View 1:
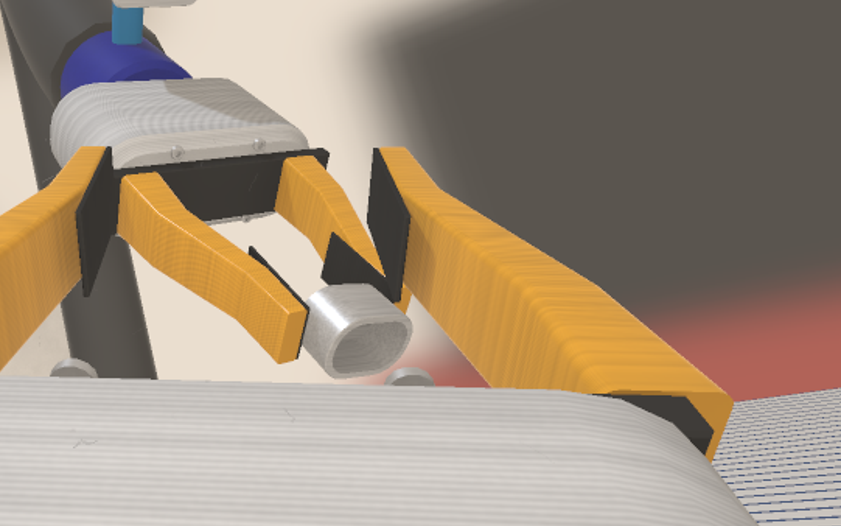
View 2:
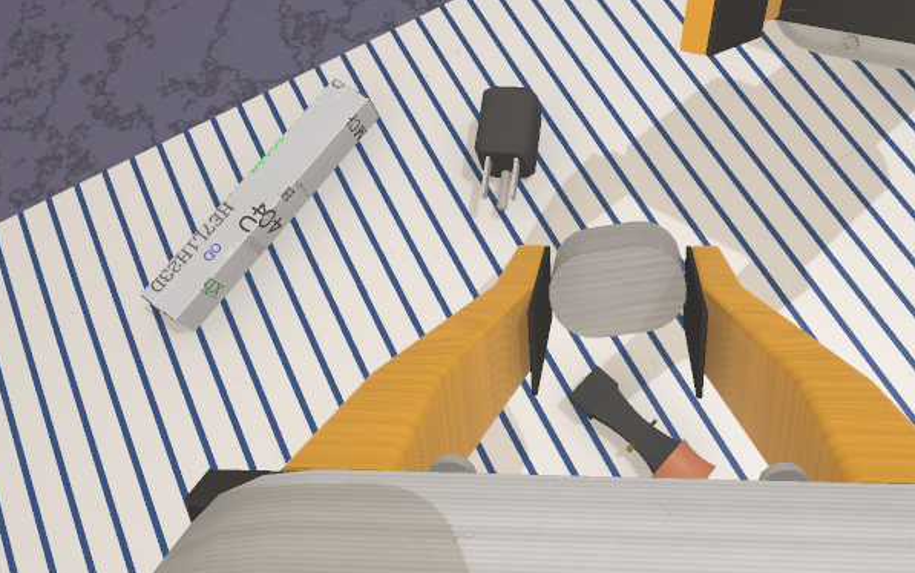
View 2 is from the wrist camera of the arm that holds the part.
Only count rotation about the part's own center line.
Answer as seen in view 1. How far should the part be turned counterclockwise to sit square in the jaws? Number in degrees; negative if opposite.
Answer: 9.5
